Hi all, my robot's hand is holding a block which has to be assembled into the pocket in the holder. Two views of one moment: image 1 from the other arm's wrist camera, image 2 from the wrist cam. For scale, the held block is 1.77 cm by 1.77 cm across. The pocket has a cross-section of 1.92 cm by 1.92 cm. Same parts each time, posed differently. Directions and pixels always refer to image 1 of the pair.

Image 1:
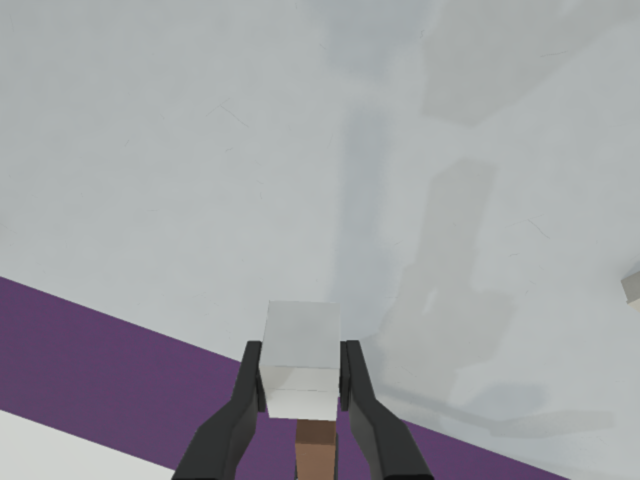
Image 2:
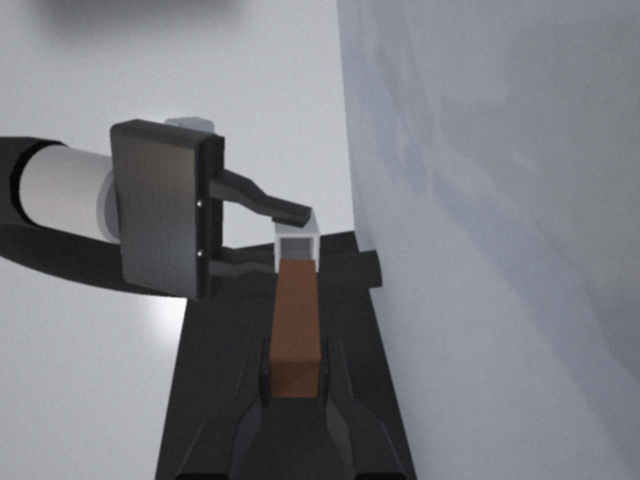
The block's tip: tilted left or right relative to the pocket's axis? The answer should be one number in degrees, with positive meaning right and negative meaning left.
0.3
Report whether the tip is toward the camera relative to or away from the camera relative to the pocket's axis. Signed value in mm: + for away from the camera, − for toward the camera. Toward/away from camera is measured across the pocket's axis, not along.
-3
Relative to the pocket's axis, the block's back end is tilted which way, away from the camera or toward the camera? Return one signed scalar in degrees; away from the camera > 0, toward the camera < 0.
-4.4
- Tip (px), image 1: x=316, y=423

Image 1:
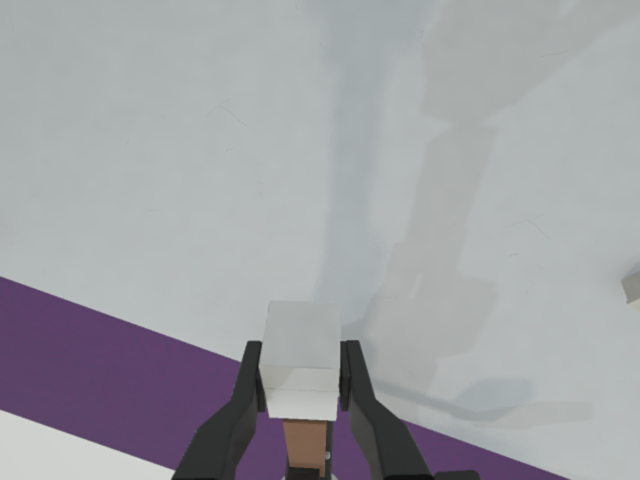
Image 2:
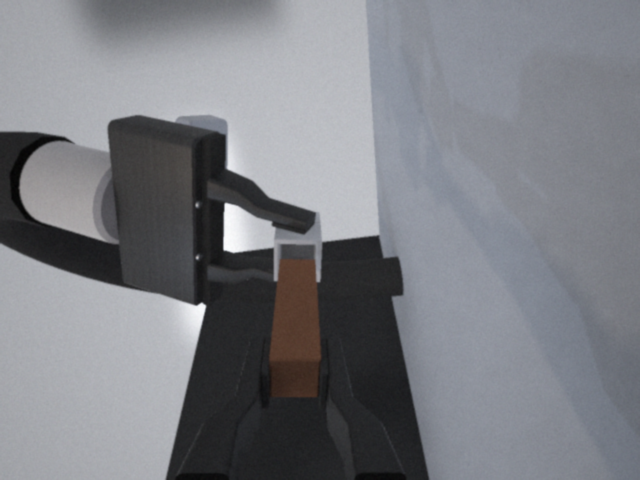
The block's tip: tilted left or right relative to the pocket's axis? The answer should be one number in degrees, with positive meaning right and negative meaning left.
0.0
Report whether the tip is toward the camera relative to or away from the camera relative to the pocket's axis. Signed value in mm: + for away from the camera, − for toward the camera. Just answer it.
0
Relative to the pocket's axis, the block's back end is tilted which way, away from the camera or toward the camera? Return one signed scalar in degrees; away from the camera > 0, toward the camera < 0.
0.0
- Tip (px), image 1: x=306, y=401

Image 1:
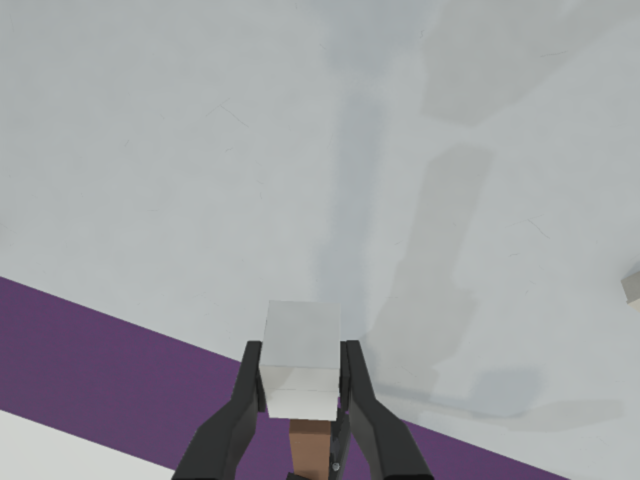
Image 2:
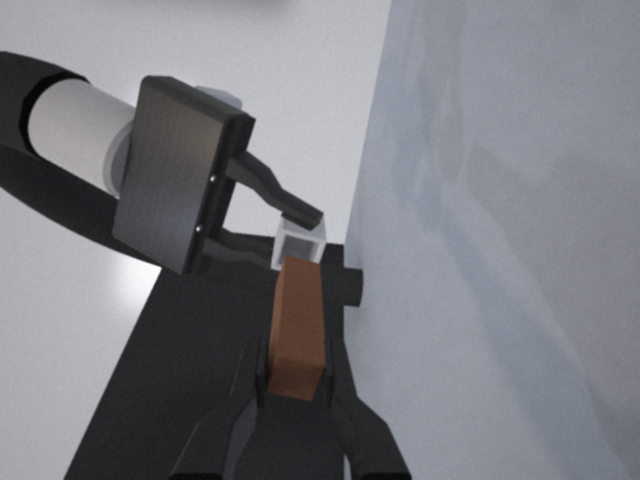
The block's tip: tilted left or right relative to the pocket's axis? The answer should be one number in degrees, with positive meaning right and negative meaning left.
0.0
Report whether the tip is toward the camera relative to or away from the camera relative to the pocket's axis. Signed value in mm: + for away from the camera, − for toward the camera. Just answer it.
-1
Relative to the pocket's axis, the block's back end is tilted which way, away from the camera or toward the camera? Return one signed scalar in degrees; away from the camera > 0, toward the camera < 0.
0.0
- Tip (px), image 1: x=310, y=412

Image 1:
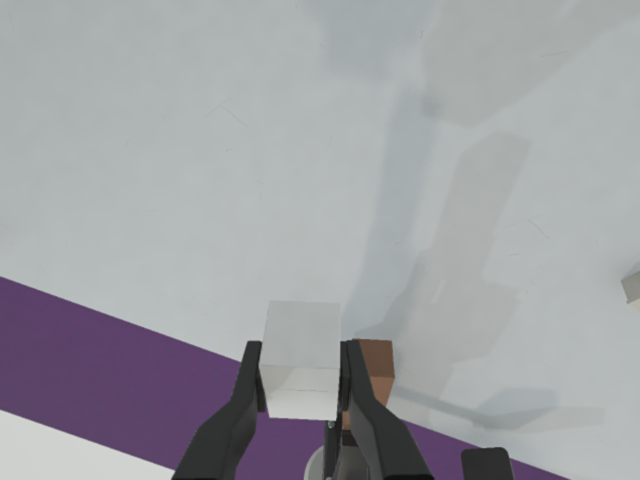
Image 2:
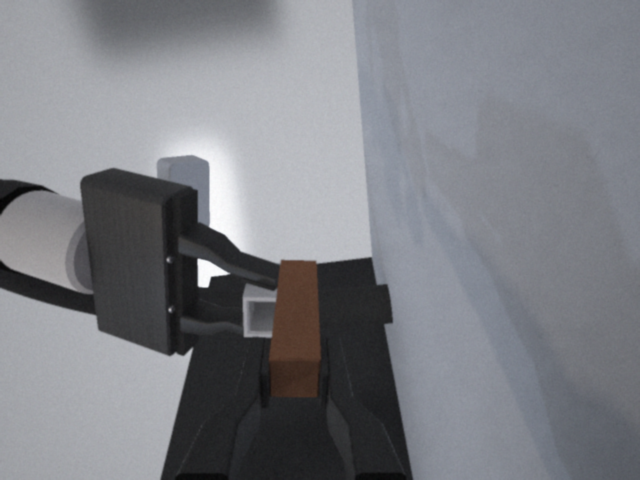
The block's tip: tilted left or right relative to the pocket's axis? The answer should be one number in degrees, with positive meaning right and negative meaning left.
1.1
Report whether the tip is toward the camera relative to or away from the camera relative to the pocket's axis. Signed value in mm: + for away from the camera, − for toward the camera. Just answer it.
18
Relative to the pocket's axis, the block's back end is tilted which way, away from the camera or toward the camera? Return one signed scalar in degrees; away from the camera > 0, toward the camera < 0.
-0.5
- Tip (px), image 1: x=372, y=356
